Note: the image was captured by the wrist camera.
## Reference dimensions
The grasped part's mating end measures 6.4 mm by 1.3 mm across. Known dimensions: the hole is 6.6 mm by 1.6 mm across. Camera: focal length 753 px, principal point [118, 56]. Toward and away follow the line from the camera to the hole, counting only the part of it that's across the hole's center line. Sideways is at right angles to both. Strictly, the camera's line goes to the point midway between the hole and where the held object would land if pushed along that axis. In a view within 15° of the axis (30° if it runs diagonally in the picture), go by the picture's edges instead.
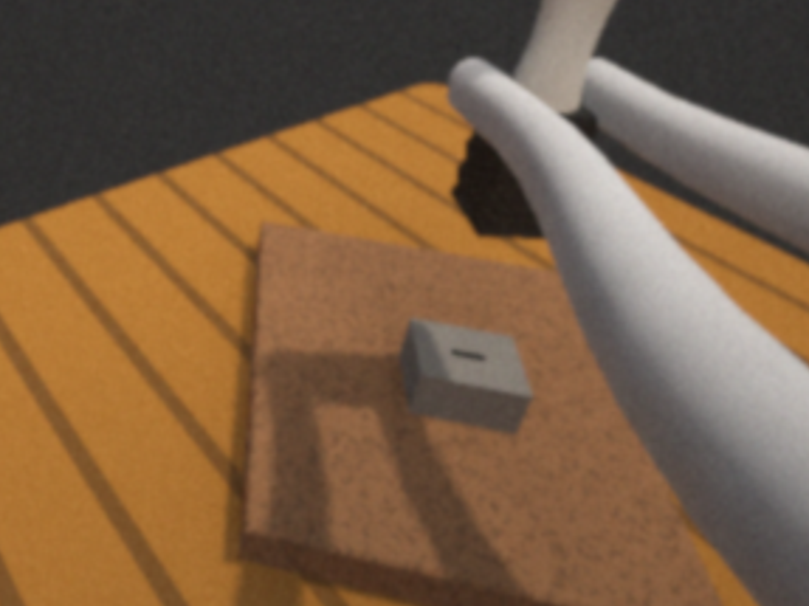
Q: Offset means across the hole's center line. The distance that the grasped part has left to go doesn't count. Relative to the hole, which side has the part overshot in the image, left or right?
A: Left
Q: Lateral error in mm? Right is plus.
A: -3 mm
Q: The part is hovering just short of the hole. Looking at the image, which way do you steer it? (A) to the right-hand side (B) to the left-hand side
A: A
